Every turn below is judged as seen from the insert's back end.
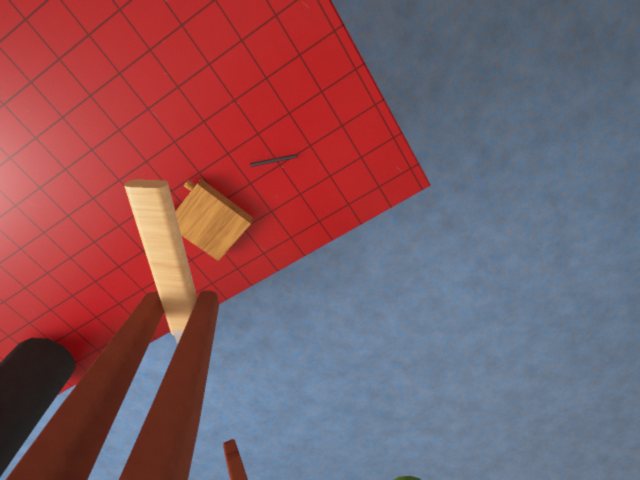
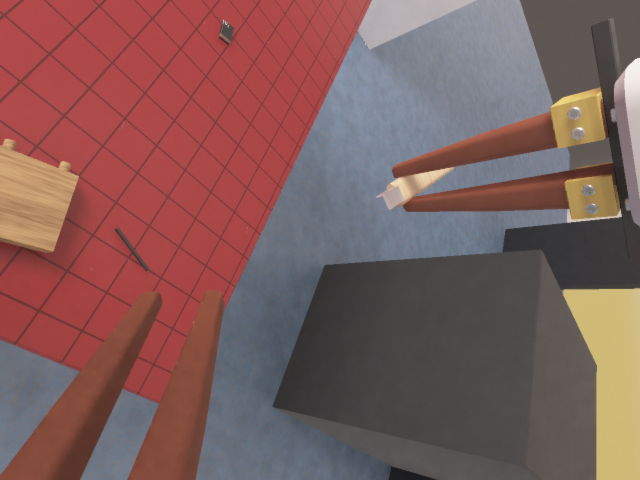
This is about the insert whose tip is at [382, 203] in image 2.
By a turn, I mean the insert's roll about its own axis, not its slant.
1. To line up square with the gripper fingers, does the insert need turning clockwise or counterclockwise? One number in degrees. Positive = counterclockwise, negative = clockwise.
8
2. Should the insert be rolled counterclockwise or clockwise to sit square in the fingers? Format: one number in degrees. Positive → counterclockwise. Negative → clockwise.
8
